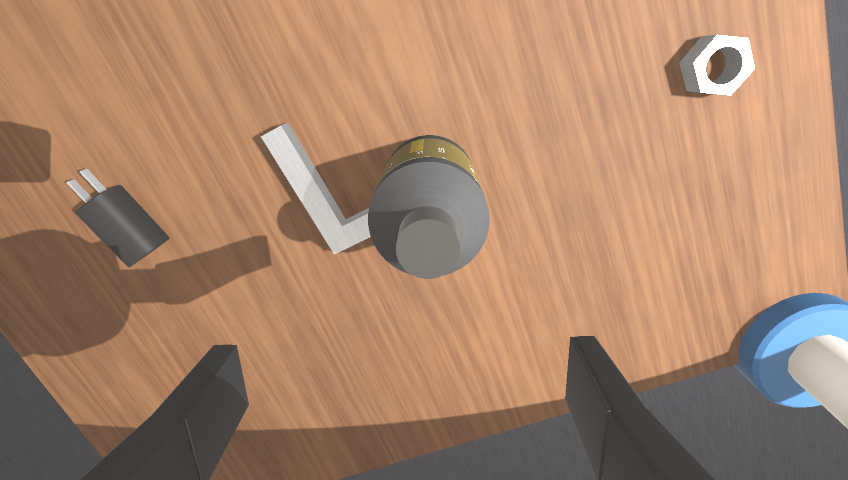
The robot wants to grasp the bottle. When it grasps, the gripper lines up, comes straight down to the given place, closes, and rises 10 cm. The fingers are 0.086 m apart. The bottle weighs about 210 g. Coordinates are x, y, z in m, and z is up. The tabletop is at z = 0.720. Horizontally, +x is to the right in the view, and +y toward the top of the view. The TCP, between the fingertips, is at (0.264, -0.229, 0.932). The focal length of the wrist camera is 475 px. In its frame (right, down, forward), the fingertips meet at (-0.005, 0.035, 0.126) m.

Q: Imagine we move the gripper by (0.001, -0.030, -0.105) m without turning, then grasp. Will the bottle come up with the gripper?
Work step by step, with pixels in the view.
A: Open fingertips: (333, 294) and (507, 290)
Their height above the table: 0.107 m
Way in: clear.
Between the pads: nothing. They close 0.006 m to the side of it.
Answer: No

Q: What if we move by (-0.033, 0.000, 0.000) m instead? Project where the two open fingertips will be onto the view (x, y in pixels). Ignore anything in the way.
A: (120, 374) and (441, 366)

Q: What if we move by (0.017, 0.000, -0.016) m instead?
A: (319, 341) and (610, 334)

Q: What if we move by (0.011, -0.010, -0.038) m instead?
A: (317, 332) and (565, 326)

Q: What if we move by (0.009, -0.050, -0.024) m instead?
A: (314, 453) and (560, 448)

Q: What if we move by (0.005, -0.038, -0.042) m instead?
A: (311, 391) and (540, 386)

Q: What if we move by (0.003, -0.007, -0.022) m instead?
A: (280, 350) and (555, 344)

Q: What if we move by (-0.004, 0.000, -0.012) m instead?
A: (244, 349) and (541, 342)

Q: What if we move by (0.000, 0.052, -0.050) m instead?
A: (278, 148) and (543, 139)
